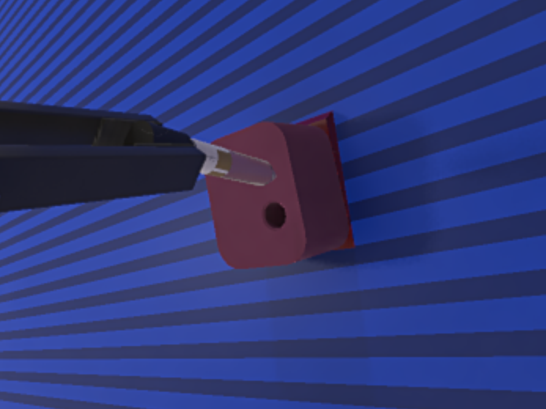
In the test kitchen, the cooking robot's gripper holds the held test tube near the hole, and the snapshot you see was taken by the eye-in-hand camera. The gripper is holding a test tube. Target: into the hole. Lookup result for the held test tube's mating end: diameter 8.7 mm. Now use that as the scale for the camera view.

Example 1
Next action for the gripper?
Tilt the test tube's rear end 9 degrees toward the bottom of the picture and 7 degrees to the far side, pivoting on its leading end. Move the test tube 0.0143 m toward the bottom of the picture and 0.0082 m to the far side. Then slide it straight in.
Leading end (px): (273, 176)
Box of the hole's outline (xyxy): [263, 202, 284, 228]
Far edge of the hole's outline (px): (263, 216)
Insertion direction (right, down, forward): [0.67, -0.01, 0.74]
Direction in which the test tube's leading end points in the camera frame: [0.59, 0.17, 0.79]
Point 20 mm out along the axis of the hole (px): (239, 221)
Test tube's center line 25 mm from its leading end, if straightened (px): (226, 179)
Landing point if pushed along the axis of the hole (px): (286, 175)
